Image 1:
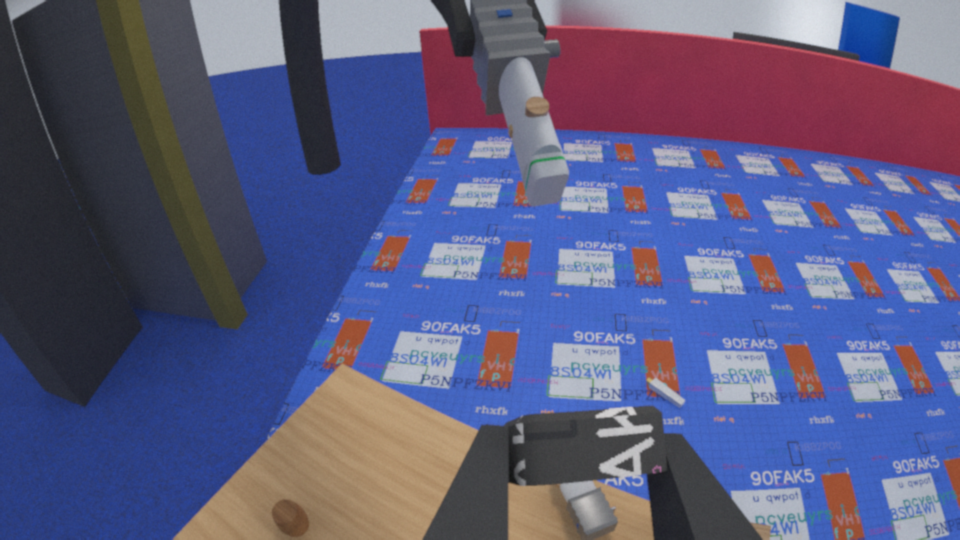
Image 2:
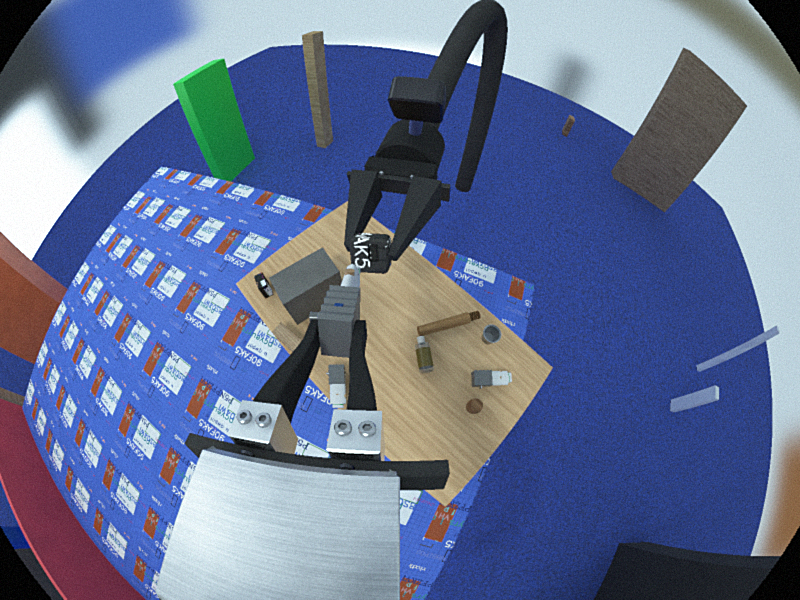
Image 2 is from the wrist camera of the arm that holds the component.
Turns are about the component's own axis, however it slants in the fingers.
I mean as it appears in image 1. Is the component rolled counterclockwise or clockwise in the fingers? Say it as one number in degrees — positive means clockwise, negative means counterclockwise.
-6
